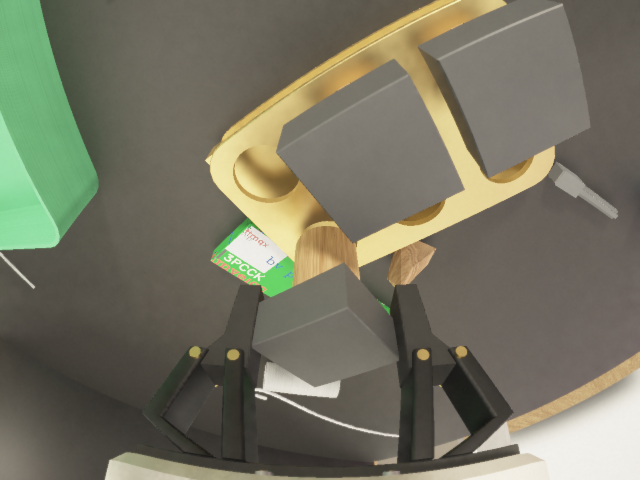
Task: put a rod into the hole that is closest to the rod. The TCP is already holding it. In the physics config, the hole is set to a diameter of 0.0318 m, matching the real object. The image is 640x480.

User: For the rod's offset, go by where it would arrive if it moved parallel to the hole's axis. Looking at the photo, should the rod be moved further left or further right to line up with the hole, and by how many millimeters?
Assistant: Further right, 1.1 mm

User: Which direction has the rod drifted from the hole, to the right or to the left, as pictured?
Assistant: It has drifted to the left.

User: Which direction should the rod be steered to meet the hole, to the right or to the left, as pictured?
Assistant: It should be steered to the right.

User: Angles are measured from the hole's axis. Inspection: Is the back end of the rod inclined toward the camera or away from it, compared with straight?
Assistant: The back end is inclined 3.0° toward the camera.

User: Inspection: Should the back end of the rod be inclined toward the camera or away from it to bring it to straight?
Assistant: The back end should be inclined 3.0° away from the camera.

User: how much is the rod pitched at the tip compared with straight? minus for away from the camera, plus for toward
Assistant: -3.0°

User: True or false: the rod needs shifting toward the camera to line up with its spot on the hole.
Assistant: False

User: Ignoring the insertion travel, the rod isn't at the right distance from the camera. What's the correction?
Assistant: Move it farther from the camera.

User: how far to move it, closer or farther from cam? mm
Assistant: farther, 2.7 mm
